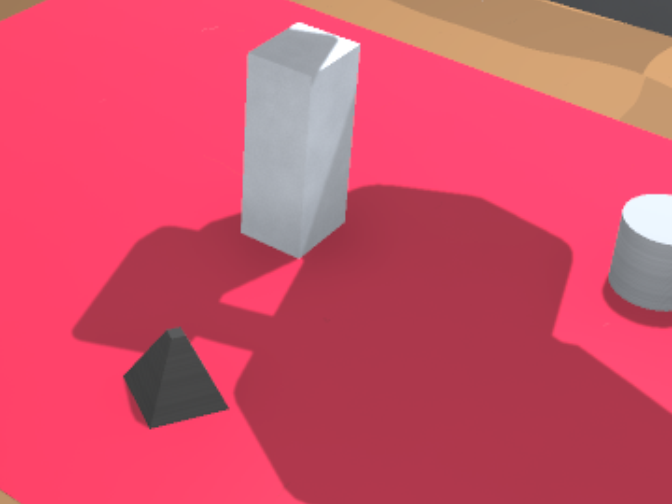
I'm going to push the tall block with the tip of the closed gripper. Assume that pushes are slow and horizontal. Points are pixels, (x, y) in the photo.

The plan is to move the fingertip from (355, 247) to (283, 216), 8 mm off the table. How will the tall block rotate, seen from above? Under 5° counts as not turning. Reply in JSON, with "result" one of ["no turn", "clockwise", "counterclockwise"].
{"result": "clockwise"}
